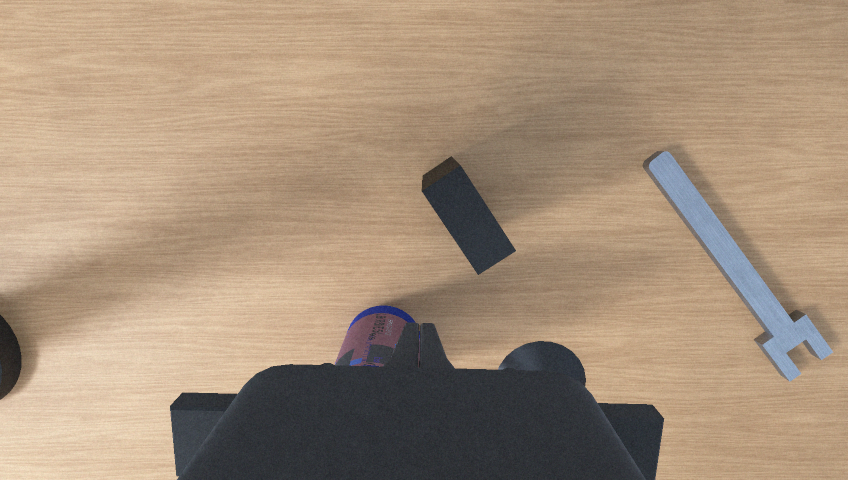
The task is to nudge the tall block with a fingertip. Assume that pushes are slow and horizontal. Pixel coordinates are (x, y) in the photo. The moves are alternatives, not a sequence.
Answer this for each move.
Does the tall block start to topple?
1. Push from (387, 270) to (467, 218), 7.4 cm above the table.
Yes
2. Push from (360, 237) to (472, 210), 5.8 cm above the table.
Yes
